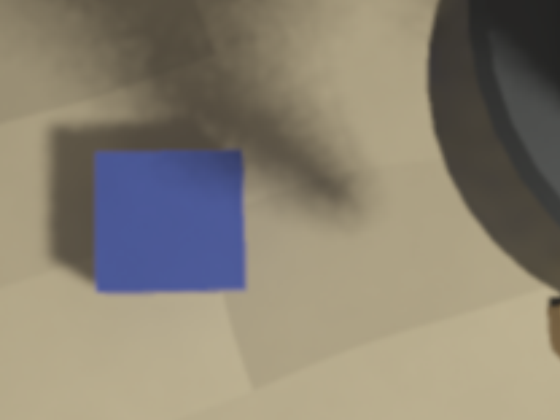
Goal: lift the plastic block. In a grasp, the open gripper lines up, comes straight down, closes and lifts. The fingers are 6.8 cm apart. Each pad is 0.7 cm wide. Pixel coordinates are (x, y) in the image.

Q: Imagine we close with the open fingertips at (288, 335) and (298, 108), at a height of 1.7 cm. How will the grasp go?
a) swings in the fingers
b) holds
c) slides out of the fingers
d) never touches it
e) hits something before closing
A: d
